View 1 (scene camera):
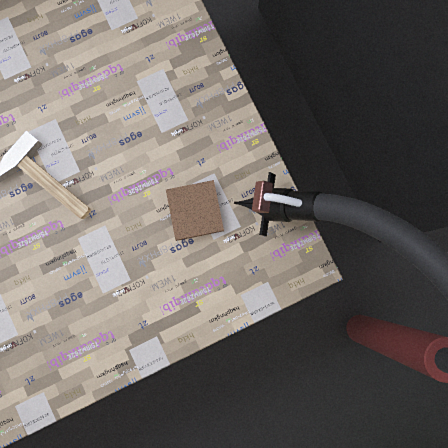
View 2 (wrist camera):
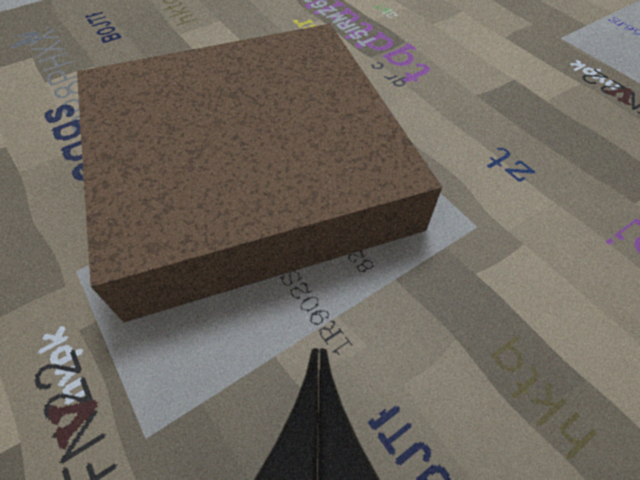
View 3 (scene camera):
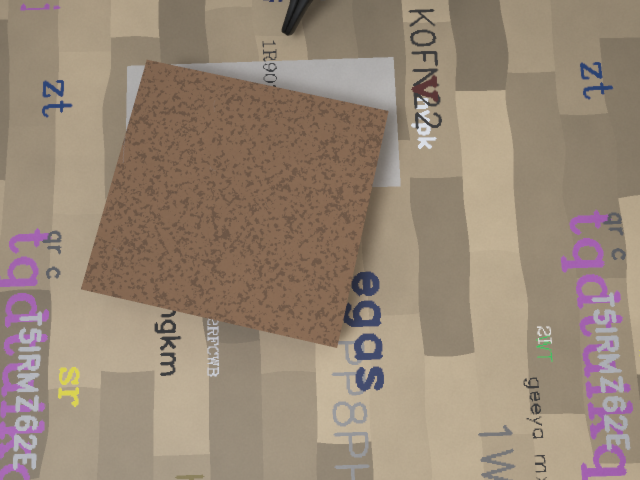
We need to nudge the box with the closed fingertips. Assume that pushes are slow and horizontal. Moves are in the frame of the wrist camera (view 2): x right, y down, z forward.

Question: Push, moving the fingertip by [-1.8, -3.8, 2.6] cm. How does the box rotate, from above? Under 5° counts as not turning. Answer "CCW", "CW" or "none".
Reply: none

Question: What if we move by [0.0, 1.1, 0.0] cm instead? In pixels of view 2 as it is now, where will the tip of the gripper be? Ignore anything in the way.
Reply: [319, 394]

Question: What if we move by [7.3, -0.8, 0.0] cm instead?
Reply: [577, 327]
